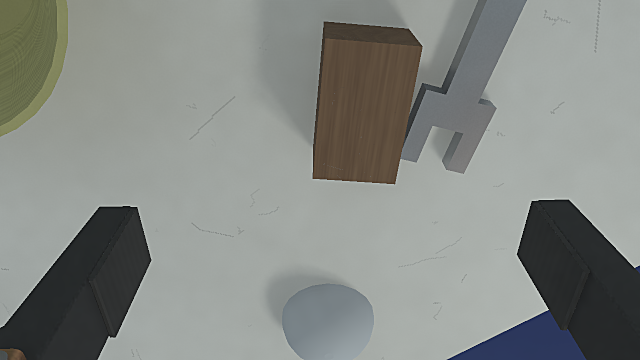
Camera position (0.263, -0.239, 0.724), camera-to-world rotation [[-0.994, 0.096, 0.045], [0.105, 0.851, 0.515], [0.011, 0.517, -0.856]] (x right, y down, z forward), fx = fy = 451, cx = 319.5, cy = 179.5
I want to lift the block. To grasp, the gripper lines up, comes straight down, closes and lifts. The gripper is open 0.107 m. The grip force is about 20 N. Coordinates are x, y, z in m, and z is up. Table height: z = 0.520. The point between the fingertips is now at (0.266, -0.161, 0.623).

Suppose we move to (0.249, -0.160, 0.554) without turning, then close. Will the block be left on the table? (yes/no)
yes
